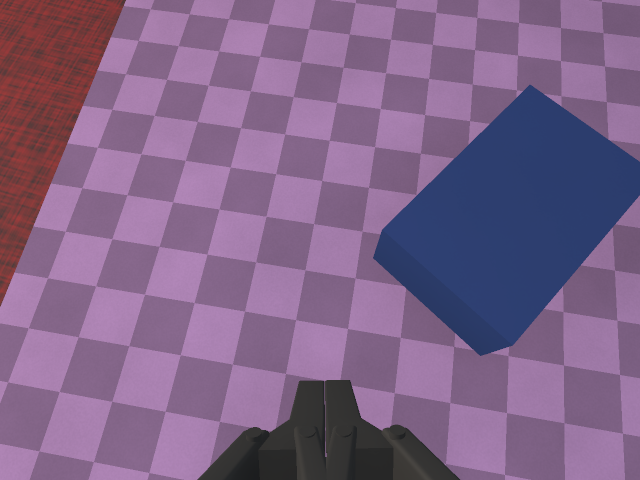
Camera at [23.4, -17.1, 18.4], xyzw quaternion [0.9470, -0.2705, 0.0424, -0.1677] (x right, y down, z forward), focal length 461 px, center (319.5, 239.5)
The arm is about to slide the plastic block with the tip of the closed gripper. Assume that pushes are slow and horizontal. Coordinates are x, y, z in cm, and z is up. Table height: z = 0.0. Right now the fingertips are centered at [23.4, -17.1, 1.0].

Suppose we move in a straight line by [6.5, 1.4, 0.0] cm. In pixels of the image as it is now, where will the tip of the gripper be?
[447, 280]

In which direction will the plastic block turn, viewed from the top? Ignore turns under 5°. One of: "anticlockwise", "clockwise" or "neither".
neither

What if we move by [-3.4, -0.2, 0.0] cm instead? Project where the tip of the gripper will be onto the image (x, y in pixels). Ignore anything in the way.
[244, 467]

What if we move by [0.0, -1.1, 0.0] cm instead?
[341, 435]

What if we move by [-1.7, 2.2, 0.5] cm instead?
[251, 377]

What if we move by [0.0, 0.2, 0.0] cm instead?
[322, 403]
